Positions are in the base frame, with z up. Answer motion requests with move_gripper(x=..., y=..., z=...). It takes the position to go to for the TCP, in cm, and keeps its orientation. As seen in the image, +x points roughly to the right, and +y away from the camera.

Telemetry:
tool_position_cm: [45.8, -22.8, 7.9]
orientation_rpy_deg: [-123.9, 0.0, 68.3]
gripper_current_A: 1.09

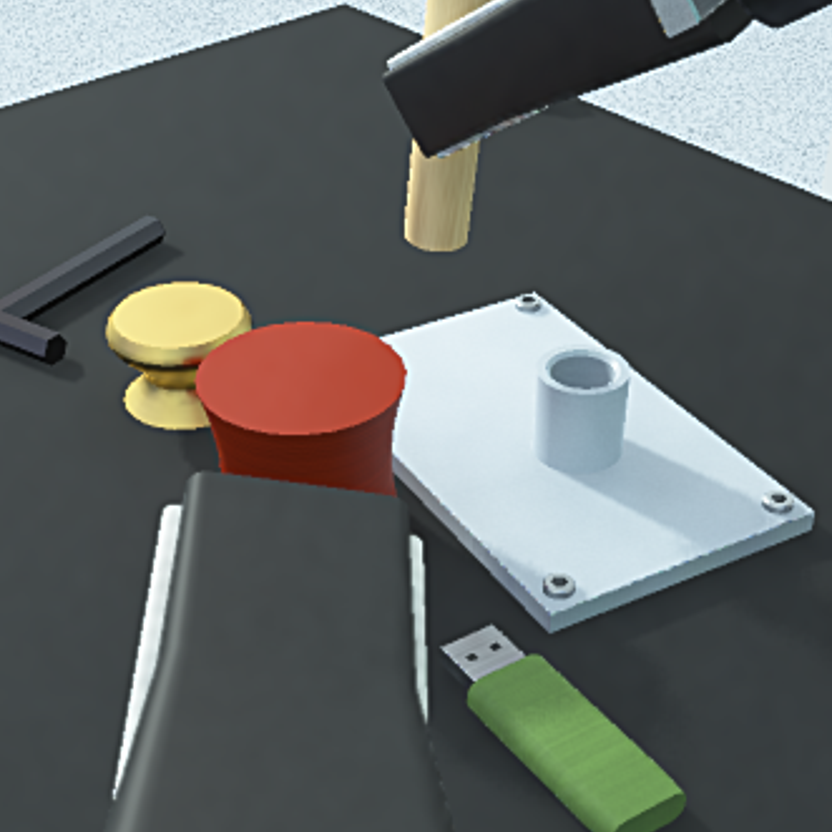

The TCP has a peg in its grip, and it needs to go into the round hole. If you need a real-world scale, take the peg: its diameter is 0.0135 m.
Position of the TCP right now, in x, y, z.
[45.8, -22.8, 7.9]

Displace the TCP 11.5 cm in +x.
move_gripper(x=57.3, y=-22.8, z=7.9)

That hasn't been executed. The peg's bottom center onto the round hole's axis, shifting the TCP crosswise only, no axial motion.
move_gripper(x=49.2, y=-24.2, z=7.9)
